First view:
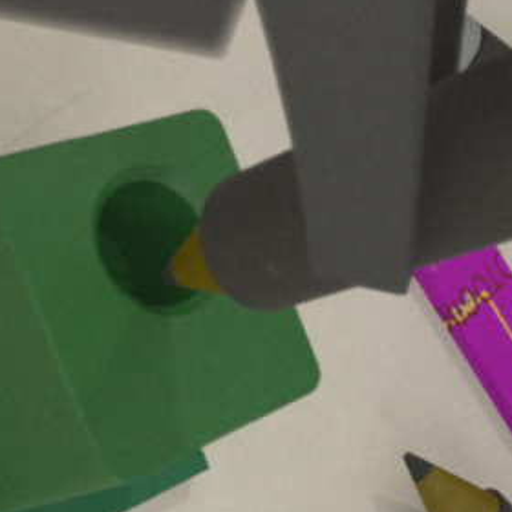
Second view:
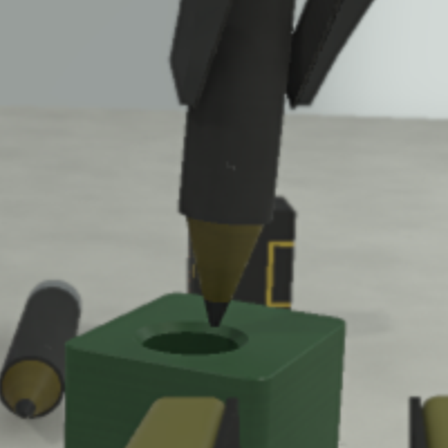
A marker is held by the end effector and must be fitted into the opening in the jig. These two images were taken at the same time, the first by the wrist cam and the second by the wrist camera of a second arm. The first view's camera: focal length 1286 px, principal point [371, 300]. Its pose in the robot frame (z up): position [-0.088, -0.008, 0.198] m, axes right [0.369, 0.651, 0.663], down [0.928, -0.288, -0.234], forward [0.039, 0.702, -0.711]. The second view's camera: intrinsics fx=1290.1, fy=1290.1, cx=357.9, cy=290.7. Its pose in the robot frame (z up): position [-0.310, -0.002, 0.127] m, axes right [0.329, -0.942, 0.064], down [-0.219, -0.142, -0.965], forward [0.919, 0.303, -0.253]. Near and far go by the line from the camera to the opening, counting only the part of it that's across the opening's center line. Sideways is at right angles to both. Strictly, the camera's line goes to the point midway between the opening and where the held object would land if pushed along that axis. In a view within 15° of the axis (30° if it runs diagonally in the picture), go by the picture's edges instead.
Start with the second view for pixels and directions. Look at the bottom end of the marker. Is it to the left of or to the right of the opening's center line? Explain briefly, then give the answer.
Leading end at [214, 326], opening at [191, 337]
Gap along the axis ≈ 1.3 mm
Pushed straight in, it lands at [214, 332]
Its miss has a component of 22.9 px to the right
Scale that way ≈ 5.33 px/mm
Offset = 22.9 / 5.33 = 4.3 mm
Final answer: right
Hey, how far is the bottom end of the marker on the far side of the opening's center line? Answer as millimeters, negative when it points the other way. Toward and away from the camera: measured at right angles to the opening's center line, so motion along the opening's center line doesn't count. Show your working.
The second view: leading end at [214, 326], opening at [191, 337]
The first view: leading end at [167, 276], opening at [161, 239]
Let g be the gap along the axis, d the offset away from the second view's camera, and s the offset to the right in the second view
s ≈ 4.3 mm
In the second view it looks 2.2 mm out along the axis: 0.96 g + 0.29 d = 2.2
In the first view it looks 4.7 mm across the axis (down is positive): 0.94 d + 0.33 s = 4.7
Solving: g = 1.2 mm, d = 3.5 mm
Final answer: 3.5
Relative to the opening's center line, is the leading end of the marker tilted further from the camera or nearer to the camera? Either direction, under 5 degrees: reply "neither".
neither
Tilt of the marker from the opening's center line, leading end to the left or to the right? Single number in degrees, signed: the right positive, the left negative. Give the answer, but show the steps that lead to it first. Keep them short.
Leading end at [214, 326]
50 mm back along its center line: [240, 61]
If it were straight, that would be at [224, 60]
The difference has a component of 16.2 px to the right
At about 5.56 px/mm, that's 16.2 / 5.56 = 2.9 mm
Its rear end leans asin(2.9 / 50) = 3° that way, so its leading end points to the left
Final answer: -3
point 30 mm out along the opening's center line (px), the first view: [297, 173]
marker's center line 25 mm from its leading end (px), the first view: [276, 235]
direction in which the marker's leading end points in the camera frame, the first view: [-0.65, 0.18, 0.74]
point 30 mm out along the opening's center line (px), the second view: [196, 179]
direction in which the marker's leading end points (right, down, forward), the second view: [-0.12, 0.97, 0.23]
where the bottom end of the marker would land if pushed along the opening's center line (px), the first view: [162, 278]
